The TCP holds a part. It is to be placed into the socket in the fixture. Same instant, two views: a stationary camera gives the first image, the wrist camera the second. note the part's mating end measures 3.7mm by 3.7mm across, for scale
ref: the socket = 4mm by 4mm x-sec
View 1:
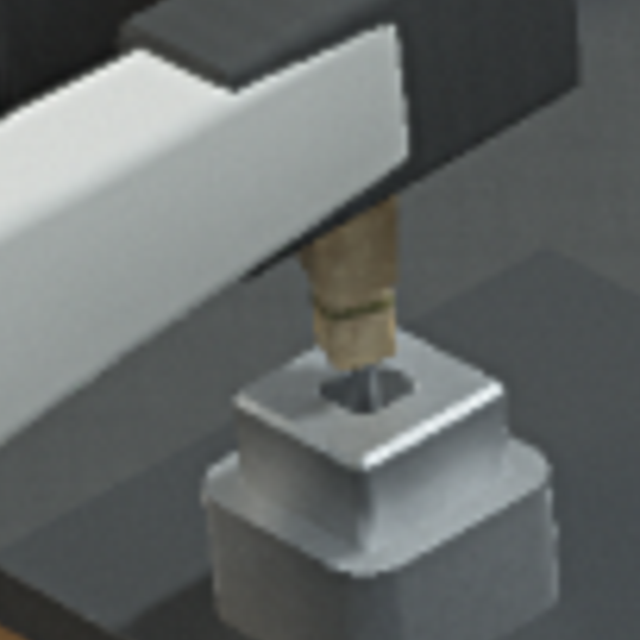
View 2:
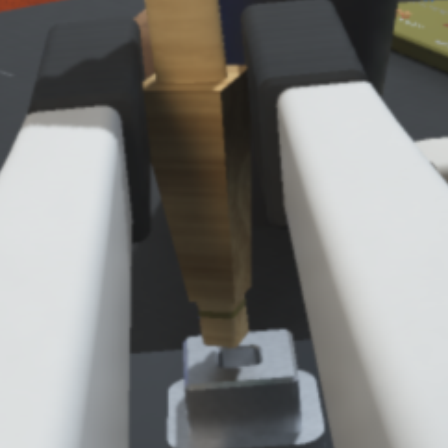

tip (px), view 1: (357, 348)
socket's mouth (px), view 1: (366, 387)
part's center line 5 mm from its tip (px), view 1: (347, 268)
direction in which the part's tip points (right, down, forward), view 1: [0.13, 0.86, 0.50]
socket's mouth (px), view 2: (238, 356)
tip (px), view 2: (226, 338)
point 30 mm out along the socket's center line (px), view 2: (211, 51)
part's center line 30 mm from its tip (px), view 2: (185, 33)
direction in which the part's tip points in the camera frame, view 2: [0.14, 0.94, 0.31]
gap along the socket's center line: 1.7 mm
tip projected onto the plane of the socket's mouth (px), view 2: (227, 354)
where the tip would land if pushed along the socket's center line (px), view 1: (360, 376)

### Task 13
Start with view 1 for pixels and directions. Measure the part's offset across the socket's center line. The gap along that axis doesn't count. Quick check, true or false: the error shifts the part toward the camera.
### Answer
False

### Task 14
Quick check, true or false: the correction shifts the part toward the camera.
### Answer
True

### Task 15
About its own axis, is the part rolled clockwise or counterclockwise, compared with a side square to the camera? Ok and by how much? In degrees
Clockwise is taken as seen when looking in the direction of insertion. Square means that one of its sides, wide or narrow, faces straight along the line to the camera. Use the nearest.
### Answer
Hard to tell from this view: somewhere between 20° clockwise and 19° counterclockwise. I'd look again from closer, or from another side.

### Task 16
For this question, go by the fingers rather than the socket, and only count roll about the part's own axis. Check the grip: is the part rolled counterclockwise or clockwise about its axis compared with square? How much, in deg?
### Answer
clockwise, 24°

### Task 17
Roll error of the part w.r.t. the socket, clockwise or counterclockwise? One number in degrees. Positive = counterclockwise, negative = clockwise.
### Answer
-23

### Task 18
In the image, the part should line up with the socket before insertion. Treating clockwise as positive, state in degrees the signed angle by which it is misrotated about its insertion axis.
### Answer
+23°

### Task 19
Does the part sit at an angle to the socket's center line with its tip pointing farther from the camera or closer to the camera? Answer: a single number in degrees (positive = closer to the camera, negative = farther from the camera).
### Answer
2

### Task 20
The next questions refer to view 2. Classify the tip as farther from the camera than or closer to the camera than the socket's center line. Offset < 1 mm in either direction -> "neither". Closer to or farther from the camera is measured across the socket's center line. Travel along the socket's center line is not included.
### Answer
neither
